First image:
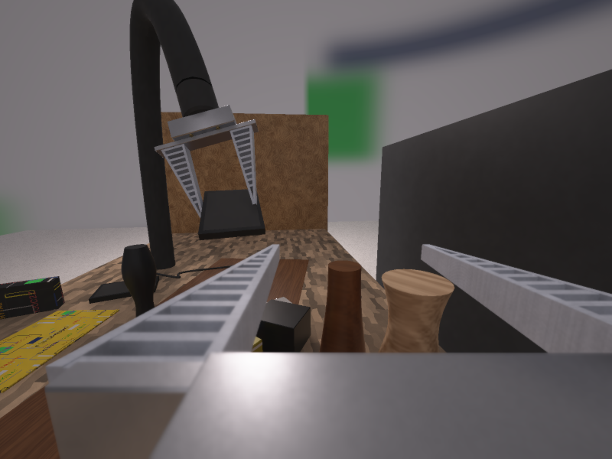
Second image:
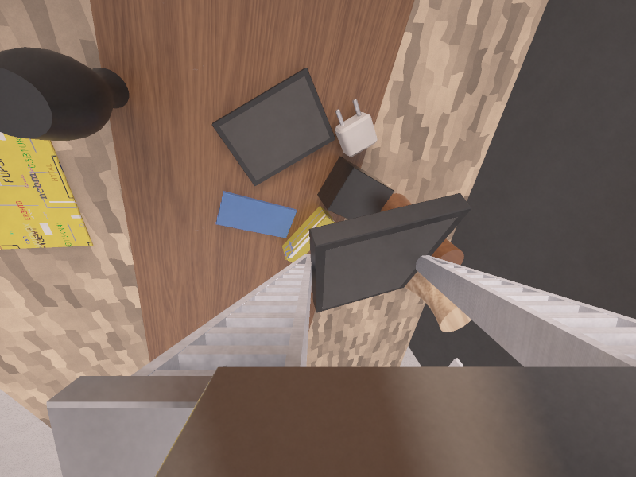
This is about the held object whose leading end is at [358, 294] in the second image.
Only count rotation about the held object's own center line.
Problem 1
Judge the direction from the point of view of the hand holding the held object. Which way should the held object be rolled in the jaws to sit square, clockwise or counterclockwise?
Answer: clockwise
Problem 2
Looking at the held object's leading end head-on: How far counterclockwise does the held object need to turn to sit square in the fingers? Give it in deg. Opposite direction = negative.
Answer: 16
